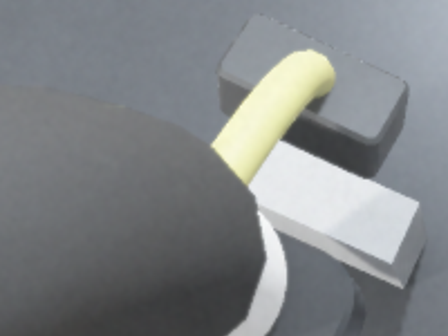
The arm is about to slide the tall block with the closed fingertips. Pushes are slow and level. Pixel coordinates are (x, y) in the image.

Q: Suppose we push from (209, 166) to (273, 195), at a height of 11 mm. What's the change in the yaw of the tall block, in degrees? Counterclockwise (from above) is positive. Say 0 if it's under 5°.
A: 0

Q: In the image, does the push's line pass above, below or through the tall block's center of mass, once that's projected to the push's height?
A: Through it

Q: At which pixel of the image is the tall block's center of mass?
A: (333, 214)
